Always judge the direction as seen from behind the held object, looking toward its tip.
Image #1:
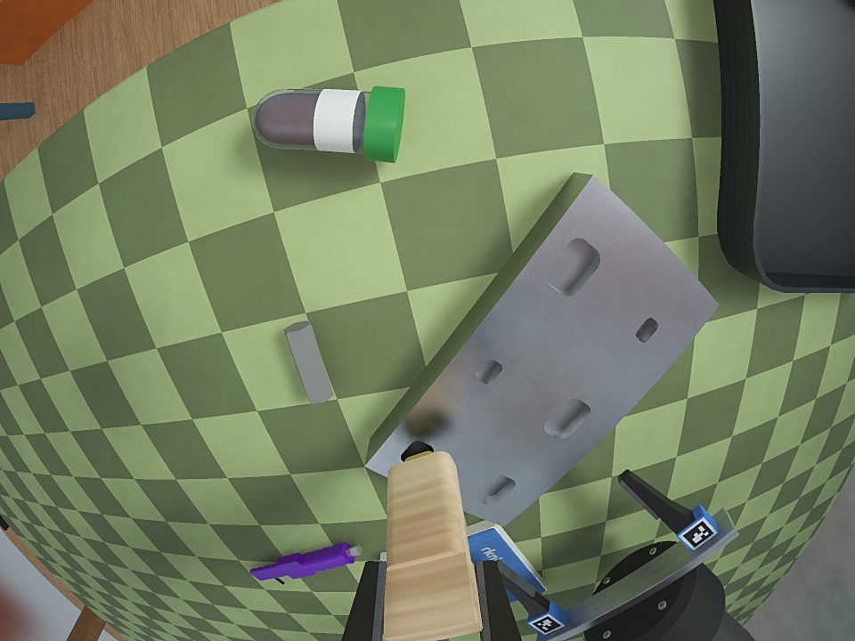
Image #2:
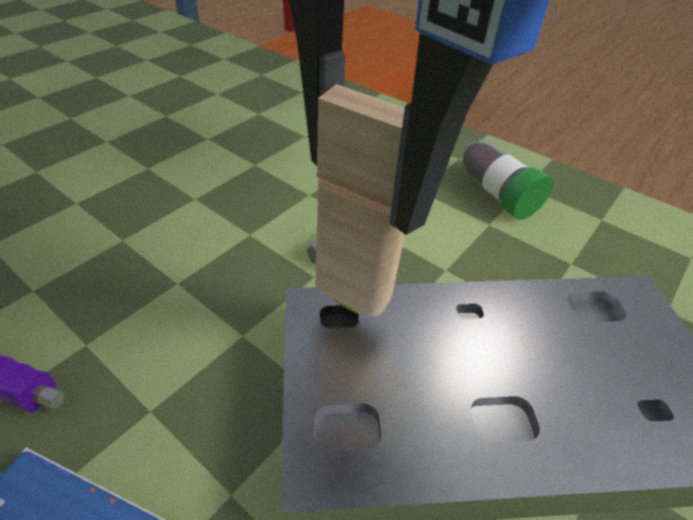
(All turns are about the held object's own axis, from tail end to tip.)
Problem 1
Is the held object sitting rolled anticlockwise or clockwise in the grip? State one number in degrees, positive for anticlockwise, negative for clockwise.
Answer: 21
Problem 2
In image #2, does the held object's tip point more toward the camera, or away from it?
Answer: Away
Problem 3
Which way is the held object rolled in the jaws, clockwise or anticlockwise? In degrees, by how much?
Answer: 21° anticlockwise
